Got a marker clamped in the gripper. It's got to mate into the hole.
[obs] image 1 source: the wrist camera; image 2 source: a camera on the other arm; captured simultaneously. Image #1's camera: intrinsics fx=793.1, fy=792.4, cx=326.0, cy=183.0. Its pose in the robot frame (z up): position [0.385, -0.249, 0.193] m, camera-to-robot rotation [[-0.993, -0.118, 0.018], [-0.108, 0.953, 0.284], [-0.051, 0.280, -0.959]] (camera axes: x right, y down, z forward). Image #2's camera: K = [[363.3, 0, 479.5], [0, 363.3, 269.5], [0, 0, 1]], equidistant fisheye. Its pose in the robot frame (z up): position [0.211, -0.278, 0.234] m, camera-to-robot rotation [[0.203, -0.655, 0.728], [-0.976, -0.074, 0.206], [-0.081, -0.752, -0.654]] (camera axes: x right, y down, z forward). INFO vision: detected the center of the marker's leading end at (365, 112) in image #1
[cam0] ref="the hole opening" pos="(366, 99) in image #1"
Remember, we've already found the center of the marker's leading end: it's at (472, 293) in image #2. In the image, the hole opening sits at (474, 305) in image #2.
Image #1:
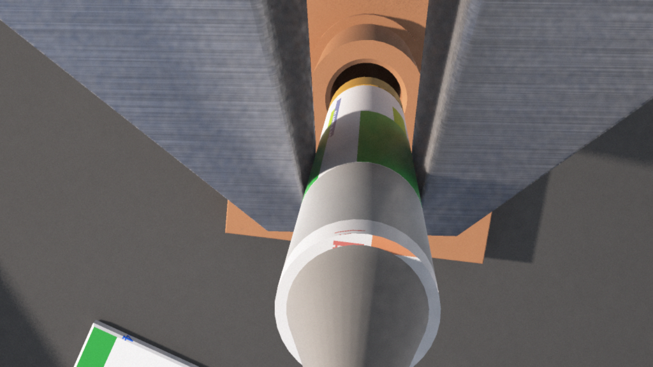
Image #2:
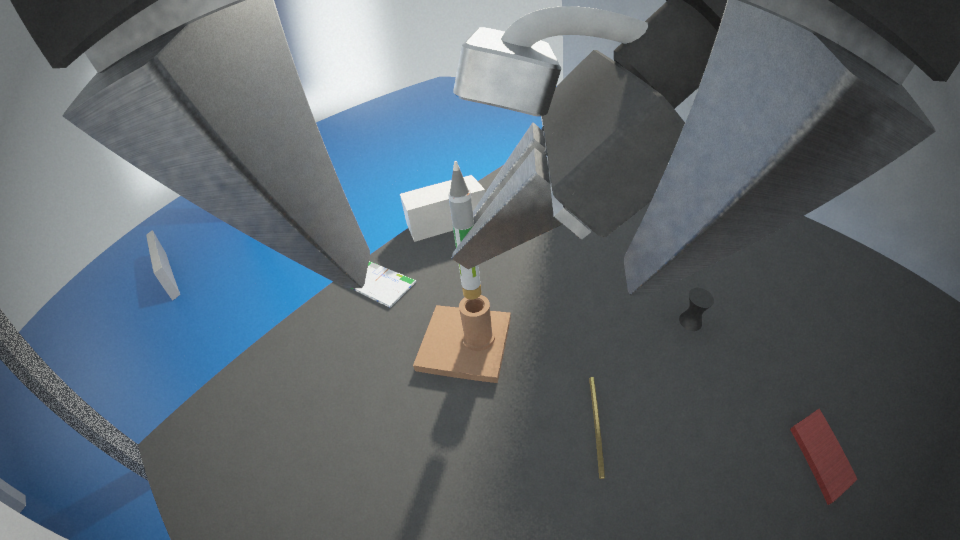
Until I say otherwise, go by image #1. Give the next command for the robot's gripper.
It's lined up and straight, so push it straight in.
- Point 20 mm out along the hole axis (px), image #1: (365, 121)
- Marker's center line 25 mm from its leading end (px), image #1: (364, 146)
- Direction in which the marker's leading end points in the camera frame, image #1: [0.06, -0.28, 0.96]
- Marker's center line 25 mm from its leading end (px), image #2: (468, 266)
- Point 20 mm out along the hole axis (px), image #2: (471, 284)
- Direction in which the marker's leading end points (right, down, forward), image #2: [0.08, 0.76, 0.65]
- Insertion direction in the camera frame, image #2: [0.08, 0.75, 0.65]
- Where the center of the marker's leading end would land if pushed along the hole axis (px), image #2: (473, 305)
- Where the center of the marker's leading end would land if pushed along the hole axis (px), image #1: (366, 101)

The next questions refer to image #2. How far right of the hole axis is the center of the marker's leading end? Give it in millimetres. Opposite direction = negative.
-0.3
